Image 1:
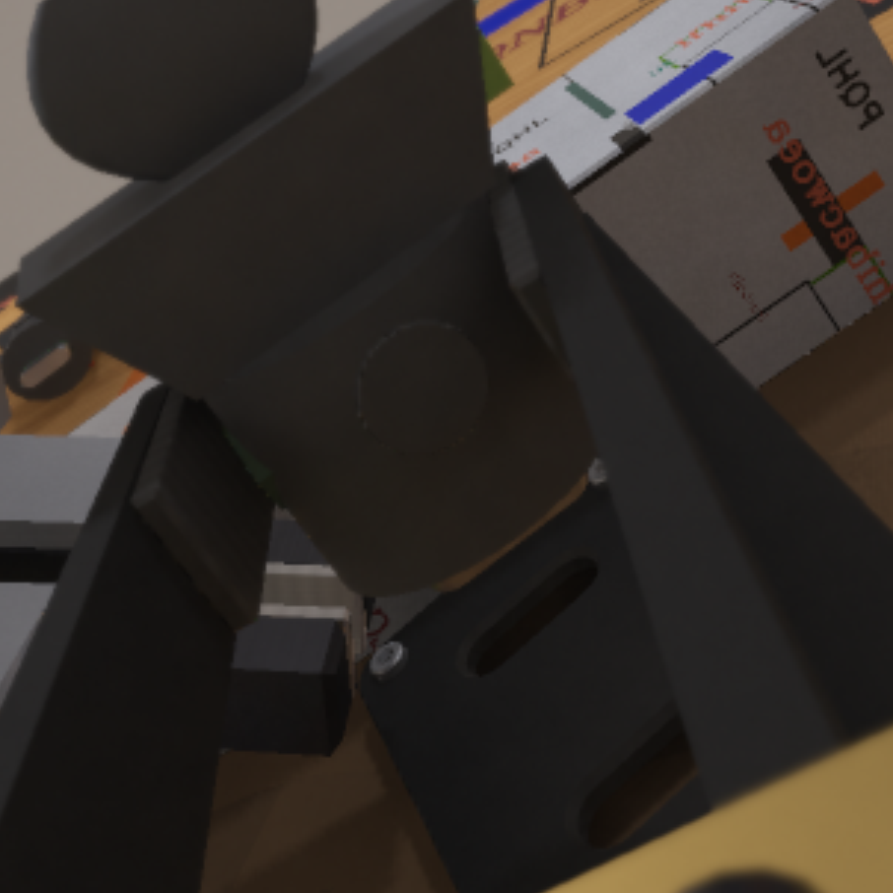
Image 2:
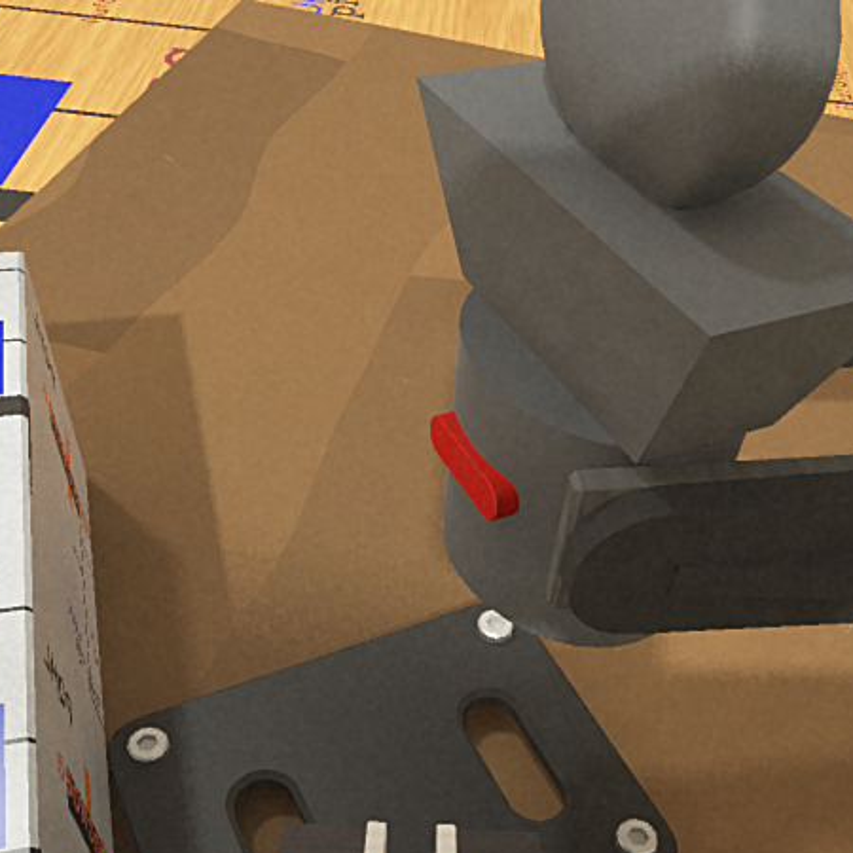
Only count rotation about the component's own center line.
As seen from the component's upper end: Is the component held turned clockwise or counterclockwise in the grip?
counterclockwise
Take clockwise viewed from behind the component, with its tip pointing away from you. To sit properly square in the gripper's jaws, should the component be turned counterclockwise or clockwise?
clockwise
